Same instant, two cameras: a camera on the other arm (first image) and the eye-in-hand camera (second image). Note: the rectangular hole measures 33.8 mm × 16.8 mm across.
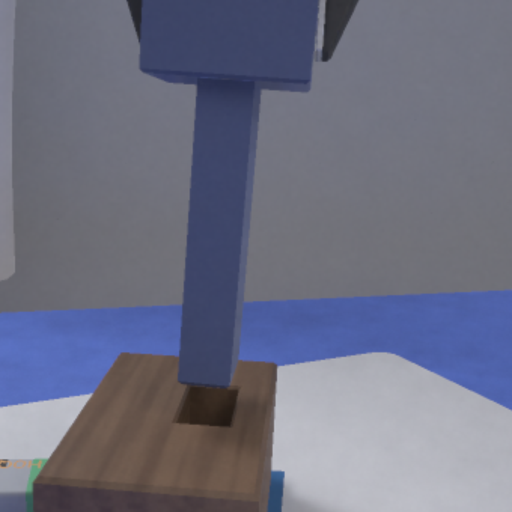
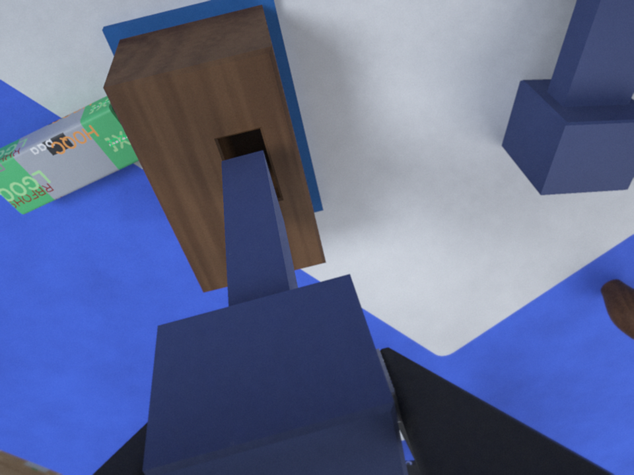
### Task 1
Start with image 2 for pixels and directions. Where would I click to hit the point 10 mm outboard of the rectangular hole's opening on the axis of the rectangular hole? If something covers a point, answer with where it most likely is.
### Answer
(252, 185)
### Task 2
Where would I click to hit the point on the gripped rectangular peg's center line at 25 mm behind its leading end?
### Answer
(258, 226)
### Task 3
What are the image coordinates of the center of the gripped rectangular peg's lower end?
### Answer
(253, 191)
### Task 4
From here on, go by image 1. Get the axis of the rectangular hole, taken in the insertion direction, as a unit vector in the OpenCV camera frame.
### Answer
[-0.03, 0.94, 0.34]
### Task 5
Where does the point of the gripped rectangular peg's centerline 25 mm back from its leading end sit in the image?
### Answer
(215, 296)
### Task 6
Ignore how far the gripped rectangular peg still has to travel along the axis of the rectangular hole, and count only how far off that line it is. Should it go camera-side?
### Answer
No.
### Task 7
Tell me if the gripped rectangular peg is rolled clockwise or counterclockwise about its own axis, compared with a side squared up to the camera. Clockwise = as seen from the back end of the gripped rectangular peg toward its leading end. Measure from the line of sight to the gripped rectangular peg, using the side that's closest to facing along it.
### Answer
clockwise
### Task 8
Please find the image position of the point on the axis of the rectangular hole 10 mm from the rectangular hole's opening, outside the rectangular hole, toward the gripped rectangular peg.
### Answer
(209, 374)
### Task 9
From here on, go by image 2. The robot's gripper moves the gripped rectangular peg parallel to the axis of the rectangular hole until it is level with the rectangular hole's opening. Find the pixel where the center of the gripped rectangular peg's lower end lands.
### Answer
(252, 175)
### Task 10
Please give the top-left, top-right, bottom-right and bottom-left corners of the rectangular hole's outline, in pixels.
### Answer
(217, 140), (260, 129), (280, 198), (242, 208)
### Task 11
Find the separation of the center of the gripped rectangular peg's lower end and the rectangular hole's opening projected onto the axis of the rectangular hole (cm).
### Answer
1.12
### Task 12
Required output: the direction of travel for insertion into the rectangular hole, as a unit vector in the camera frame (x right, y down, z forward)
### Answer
[-0.16, -0.64, 0.75]
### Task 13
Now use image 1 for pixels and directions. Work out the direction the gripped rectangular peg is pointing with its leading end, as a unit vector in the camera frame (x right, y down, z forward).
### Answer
[-0.07, 0.96, 0.26]
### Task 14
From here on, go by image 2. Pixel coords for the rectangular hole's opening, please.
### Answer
(250, 171)
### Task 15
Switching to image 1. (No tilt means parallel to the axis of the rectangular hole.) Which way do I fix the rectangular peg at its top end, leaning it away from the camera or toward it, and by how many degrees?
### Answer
Toward the camera, 5°
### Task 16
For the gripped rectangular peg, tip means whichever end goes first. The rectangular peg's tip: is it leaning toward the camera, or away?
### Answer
toward
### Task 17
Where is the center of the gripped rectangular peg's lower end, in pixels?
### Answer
(209, 373)
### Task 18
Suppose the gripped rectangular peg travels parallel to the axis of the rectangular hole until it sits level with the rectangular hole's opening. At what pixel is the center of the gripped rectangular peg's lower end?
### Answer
(208, 406)
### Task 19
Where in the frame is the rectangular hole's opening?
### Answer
(209, 403)
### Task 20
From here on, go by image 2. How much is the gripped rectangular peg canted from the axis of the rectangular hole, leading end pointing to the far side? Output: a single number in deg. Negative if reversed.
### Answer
5
